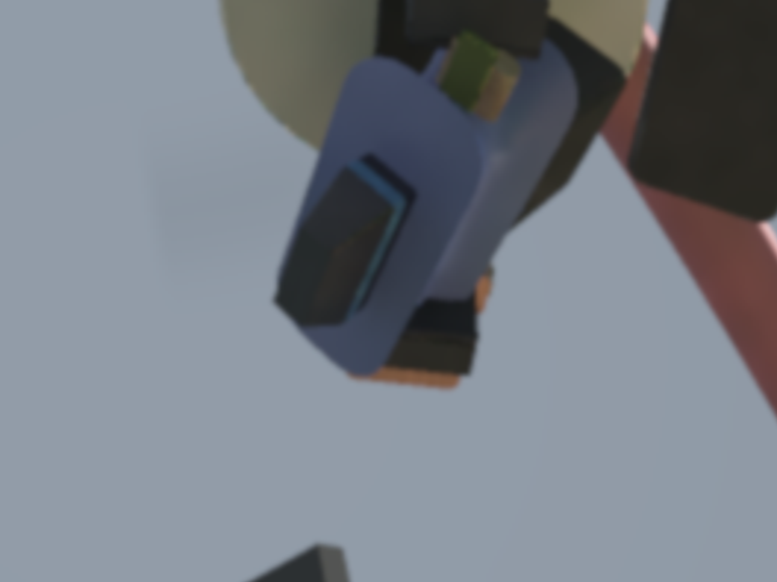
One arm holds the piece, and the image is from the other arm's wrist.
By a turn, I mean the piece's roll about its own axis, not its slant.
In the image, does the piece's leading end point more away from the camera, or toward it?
Toward
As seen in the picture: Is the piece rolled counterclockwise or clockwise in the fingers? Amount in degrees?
14.4° clockwise
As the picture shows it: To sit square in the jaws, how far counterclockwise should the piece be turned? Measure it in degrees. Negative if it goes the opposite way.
14.4
